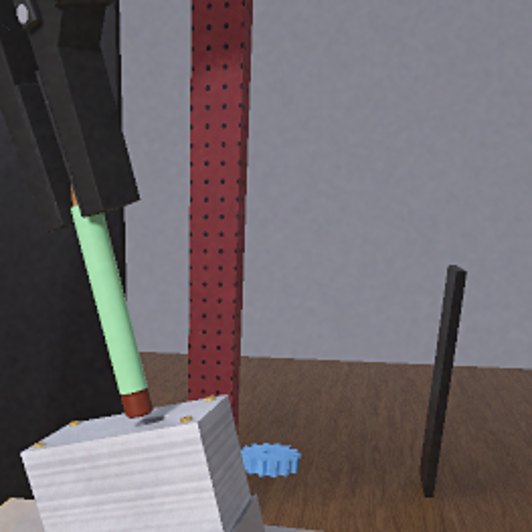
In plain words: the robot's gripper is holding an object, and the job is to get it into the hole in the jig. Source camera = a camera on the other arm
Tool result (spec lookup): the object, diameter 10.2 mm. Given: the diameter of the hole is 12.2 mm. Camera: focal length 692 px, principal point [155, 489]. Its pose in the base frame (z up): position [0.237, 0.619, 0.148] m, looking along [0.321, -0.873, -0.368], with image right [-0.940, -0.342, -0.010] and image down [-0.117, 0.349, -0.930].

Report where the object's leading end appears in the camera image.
[140, 415]
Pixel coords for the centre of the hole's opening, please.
[151, 420]
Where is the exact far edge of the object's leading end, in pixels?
[139, 413]
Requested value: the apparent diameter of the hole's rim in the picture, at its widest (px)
33
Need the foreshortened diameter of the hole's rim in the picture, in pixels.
6
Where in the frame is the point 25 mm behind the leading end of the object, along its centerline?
[122, 346]
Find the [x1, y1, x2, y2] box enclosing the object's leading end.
[129, 411, 151, 418]
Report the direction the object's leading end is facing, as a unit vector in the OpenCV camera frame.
[0.24, 0.93, 0.27]
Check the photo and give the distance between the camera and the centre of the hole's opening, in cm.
25.5 cm
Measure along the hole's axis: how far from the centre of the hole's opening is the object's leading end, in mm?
3.3 mm
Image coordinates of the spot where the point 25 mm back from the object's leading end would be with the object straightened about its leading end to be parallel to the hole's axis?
[122, 346]
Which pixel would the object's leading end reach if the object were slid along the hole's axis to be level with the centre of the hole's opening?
[142, 423]
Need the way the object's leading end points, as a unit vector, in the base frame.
[-0.25, 0.00, -0.97]
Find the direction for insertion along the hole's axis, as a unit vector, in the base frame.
[-0.25, 0.00, -0.97]
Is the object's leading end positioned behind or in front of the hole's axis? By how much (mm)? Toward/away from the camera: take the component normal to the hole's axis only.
Can't tell exactly from this view: somewhere between 14.0 mm in front and 3.0 mm behind. I'd look again from closer, or from another side.
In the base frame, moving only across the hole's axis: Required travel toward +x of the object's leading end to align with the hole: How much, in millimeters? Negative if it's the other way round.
-2.2
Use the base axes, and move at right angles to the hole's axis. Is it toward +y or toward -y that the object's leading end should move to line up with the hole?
-y
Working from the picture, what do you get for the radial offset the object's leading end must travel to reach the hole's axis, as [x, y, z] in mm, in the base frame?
[-2.2, -3.4, 0.6]
